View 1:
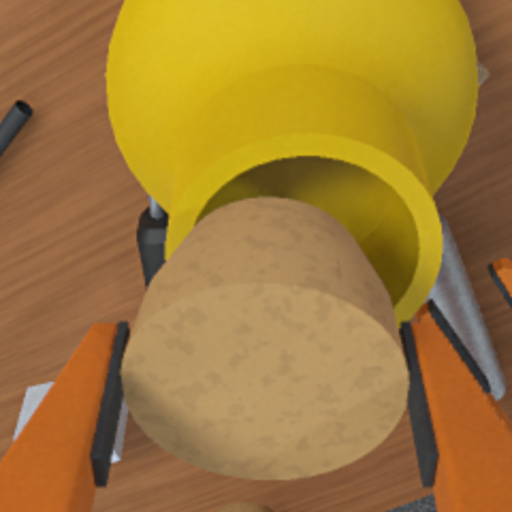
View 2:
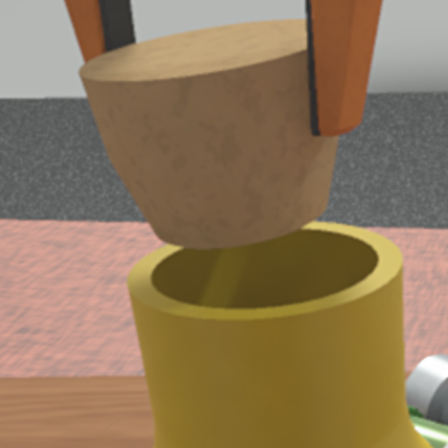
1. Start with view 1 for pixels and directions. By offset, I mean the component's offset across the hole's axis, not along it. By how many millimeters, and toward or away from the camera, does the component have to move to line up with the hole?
1.9 mm away from the camera.
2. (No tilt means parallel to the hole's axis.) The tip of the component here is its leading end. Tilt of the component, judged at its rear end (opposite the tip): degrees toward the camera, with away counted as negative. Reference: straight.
-3°
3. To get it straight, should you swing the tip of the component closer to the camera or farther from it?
farther
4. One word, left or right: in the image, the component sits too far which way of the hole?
left
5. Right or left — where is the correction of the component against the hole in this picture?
Right
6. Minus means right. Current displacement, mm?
5.1 mm
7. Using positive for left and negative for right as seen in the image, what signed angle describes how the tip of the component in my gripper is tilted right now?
-2°
